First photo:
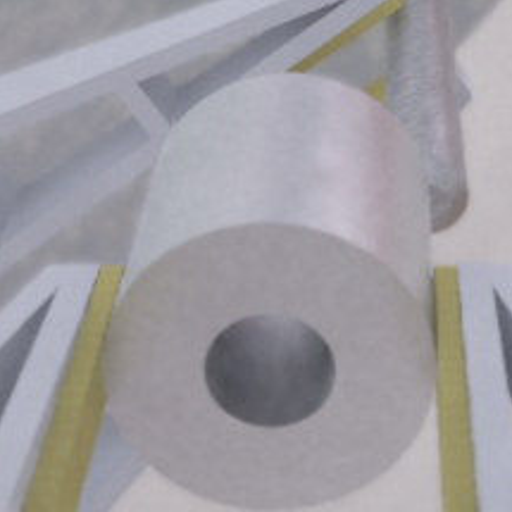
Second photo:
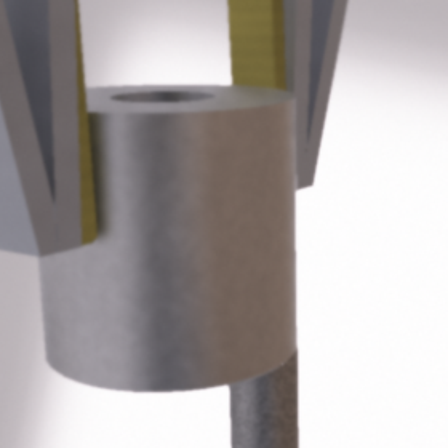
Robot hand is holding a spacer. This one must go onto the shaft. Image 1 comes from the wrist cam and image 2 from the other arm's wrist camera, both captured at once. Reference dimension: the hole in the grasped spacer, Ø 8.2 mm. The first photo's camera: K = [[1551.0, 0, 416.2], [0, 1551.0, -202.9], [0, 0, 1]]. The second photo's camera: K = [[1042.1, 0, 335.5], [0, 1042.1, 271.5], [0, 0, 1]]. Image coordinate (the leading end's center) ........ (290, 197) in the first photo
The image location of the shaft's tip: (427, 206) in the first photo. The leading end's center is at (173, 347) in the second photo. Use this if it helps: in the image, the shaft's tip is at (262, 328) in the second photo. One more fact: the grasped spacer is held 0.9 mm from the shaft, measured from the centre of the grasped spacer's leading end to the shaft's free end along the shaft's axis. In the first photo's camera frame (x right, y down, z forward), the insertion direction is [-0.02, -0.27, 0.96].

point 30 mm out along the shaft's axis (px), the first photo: (440, 479)
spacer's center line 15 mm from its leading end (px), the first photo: (276, 316)
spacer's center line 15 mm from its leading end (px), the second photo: (165, 169)
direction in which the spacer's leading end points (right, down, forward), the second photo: [0.00, 0.96, 0.27]
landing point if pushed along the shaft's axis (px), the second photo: (174, 357)
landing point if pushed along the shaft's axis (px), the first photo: (291, 191)

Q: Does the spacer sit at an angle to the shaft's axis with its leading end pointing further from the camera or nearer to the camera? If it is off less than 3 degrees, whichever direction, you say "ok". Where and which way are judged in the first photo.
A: ok

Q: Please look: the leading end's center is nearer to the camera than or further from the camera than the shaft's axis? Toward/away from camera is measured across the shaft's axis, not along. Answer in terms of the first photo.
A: nearer

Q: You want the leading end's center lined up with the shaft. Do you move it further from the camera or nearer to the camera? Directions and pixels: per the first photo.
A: further
